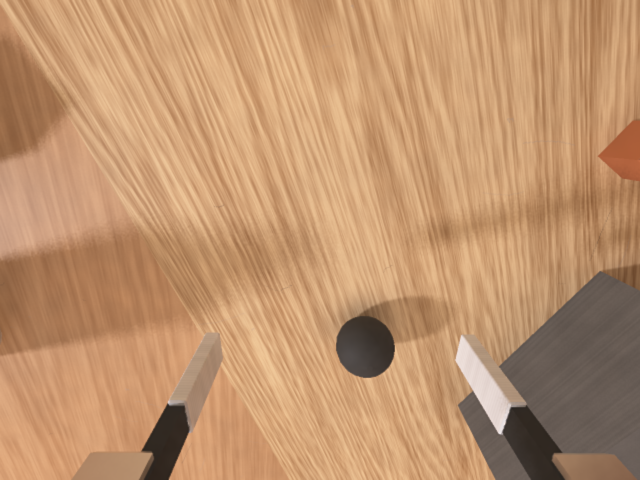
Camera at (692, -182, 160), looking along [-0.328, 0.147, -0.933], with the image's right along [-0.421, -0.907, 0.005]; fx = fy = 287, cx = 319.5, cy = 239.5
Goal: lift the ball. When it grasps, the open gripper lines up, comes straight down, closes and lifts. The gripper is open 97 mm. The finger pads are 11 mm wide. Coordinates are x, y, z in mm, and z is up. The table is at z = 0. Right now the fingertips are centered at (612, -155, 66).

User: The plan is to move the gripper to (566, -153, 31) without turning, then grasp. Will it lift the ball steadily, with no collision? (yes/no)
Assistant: no

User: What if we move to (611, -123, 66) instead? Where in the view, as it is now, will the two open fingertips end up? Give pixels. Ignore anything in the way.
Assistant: (160, 374) and (386, 375)

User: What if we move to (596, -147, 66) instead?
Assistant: (226, 379) and (450, 380)

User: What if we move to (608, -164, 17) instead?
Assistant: (266, 285) and (435, 287)

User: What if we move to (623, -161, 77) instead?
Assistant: (210, 342) and (480, 344)

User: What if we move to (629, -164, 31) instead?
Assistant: (242, 266) and (435, 268)

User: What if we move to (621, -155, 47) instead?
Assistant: (225, 303) and (434, 305)

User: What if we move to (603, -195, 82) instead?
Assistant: (320, 357) and (597, 359)
